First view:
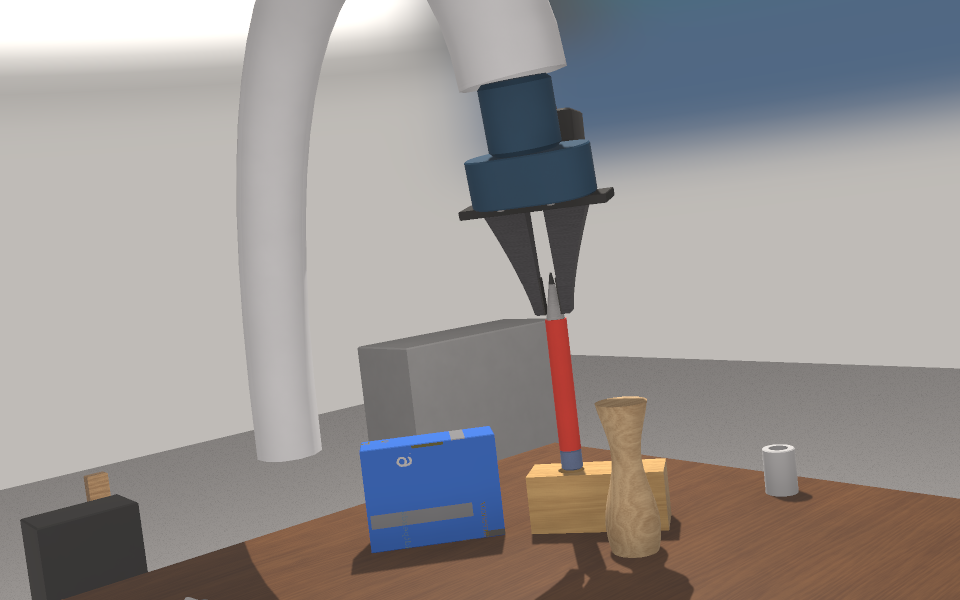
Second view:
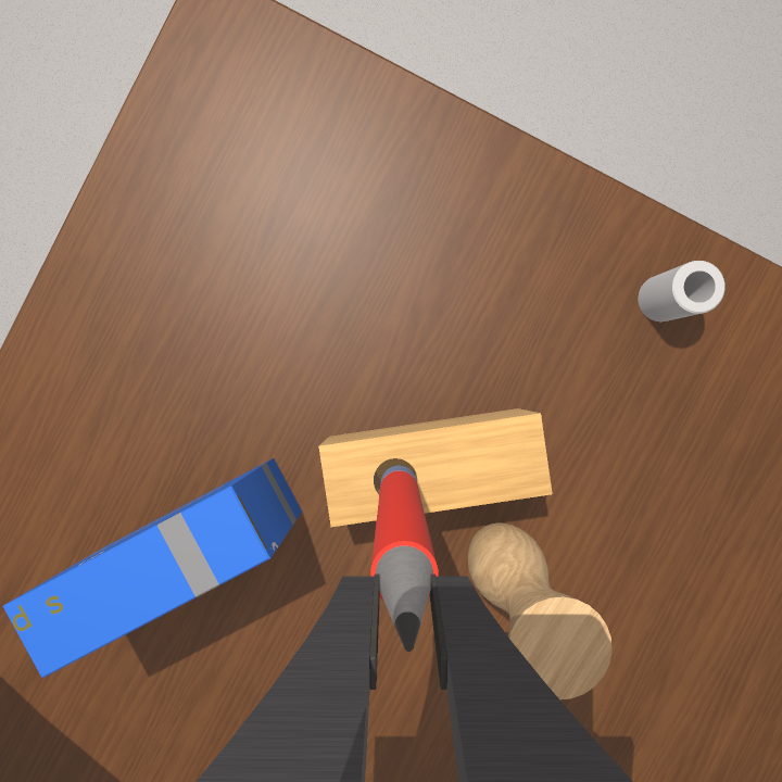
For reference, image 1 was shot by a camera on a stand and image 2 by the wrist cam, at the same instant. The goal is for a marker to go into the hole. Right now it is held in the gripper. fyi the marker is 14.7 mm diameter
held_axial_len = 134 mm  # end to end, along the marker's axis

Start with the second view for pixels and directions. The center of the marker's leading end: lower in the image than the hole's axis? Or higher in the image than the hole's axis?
Lower

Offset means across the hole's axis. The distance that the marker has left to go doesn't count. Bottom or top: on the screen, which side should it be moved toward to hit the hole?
top

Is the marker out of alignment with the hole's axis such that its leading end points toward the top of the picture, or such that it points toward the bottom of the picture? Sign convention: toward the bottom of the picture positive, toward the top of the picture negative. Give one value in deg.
0

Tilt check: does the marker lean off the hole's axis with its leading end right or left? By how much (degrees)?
0°

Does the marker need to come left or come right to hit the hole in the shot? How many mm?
Left, 1.3 mm

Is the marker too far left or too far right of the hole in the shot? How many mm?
Right, 1.3 mm

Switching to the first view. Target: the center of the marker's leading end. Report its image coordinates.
(572, 468)

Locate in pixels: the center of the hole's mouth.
(571, 469)

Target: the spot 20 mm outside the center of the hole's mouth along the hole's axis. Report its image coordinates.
(568, 441)

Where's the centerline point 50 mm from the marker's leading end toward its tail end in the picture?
(564, 396)

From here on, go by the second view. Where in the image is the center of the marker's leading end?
(398, 483)

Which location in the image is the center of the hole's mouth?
(395, 480)

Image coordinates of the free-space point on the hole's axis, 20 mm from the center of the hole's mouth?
(396, 490)

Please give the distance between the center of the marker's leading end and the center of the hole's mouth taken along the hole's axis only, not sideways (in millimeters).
1.4 mm

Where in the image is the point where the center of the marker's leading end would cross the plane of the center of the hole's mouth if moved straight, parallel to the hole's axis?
(398, 482)

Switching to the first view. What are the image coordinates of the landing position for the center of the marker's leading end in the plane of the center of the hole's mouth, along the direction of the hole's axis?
(572, 469)
